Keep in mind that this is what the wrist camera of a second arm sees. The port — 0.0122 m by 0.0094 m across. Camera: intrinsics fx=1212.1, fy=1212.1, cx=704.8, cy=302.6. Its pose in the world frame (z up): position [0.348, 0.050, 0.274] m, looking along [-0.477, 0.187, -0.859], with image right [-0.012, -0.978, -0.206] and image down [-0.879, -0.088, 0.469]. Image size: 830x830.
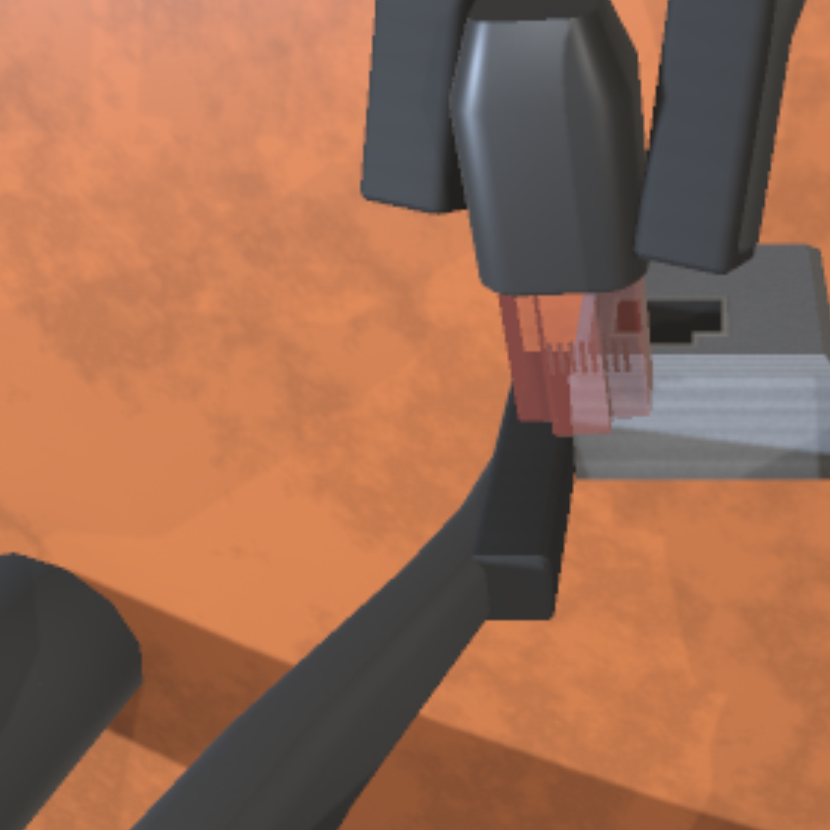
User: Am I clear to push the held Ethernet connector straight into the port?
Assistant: Not yet. Swing the held Ethernet connector's tail end 3° right, pivoting on its tip. Shift the held Ethernet connector 8.6 mm right and 29.1 mm away from the camera. Then slide it straight in.
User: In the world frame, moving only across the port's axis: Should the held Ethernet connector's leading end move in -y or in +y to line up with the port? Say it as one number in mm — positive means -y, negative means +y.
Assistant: 0.3
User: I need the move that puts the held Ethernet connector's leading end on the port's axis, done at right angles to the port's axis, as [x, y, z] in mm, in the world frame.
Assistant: [1.6, -0.3, -30.2]
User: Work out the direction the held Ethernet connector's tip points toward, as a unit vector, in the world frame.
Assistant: [-1.00, -0.03, -0.07]
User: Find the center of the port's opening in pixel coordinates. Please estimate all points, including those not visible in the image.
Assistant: (669, 316)
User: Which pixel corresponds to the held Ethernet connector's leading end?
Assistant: (587, 398)
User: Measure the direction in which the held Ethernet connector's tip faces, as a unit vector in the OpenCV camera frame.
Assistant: [0.05, 0.85, 0.53]
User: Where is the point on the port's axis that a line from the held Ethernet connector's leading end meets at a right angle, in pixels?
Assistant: (668, 240)
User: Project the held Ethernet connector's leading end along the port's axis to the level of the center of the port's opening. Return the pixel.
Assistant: (593, 483)
